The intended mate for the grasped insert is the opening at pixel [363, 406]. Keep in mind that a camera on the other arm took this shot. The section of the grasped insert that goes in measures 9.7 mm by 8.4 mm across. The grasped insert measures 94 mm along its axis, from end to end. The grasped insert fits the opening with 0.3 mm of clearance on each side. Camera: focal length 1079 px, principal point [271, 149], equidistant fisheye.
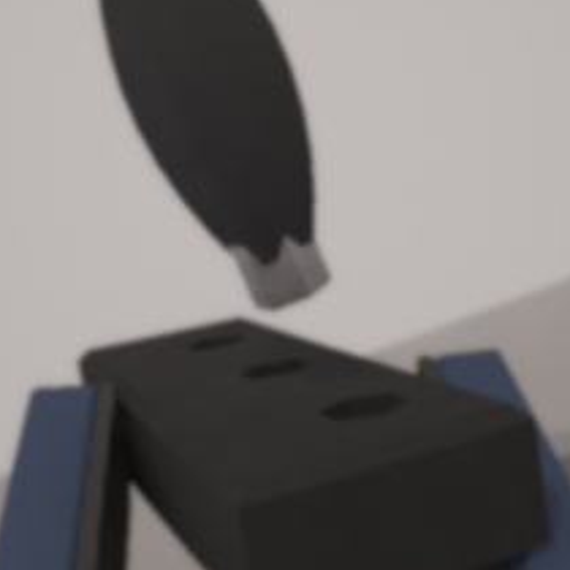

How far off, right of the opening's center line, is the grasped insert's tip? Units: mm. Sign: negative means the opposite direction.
-5.7
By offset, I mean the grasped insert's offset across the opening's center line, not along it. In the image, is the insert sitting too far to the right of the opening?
No
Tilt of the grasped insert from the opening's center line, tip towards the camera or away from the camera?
away
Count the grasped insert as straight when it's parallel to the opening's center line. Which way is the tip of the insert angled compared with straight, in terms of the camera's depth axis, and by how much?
Away from the camera, 6°
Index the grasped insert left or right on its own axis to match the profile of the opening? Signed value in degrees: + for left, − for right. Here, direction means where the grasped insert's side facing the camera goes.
+4
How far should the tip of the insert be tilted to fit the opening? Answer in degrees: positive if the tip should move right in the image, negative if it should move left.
-13°
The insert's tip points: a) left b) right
b
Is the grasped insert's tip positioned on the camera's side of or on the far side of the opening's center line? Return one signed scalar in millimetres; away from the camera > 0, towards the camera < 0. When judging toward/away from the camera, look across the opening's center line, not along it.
+9.9
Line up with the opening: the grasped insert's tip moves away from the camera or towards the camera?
towards
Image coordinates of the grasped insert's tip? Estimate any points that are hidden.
[294, 295]
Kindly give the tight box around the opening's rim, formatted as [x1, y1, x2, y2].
[319, 393, 407, 420]
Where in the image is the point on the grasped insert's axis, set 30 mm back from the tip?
[193, 59]
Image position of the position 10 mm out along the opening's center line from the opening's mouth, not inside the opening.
[349, 319]
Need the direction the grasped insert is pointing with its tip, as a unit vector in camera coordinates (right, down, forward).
[0.39, 0.92, 0.10]
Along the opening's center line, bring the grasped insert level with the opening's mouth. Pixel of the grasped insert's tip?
[311, 393]
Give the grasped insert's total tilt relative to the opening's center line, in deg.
14 deg
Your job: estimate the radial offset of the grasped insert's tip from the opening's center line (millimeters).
11.4 mm
